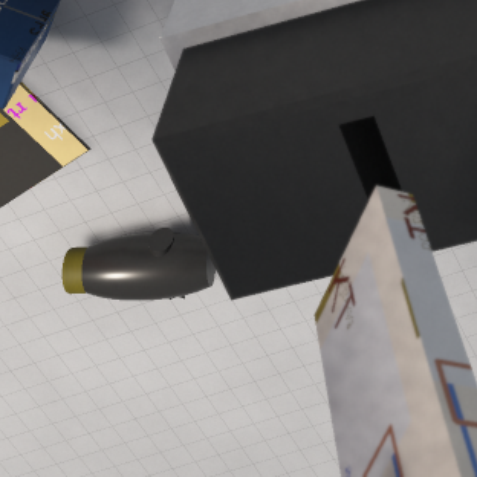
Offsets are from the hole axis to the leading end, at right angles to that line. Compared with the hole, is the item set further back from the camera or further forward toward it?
Further forward
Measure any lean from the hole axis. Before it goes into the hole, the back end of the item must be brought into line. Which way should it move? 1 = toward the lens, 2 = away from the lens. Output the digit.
2
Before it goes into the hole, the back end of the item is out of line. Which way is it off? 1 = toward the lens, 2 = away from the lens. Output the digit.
1
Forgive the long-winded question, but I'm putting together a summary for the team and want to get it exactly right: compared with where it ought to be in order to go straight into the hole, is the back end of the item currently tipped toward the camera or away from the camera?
Toward
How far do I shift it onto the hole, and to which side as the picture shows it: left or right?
2 mm to the right
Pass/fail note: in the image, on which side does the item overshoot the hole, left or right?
Left
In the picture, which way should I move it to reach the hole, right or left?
right
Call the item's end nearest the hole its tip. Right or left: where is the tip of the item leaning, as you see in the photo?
left
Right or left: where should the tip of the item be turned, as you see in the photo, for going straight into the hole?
right
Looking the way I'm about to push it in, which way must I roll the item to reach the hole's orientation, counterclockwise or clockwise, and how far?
Counterclockwise, 41°.
